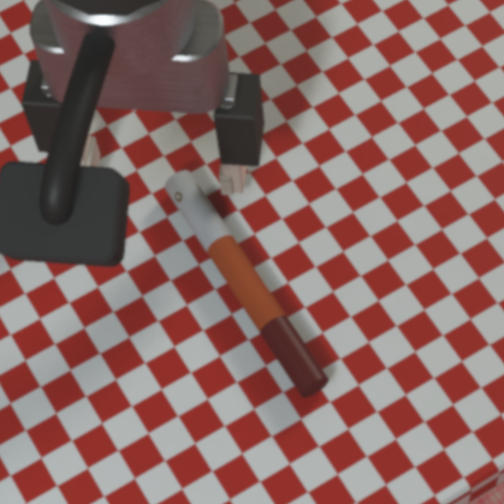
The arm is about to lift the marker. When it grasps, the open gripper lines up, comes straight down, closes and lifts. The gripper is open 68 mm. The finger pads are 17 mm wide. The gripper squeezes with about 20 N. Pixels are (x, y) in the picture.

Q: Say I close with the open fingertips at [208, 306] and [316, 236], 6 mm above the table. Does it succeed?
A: Yes
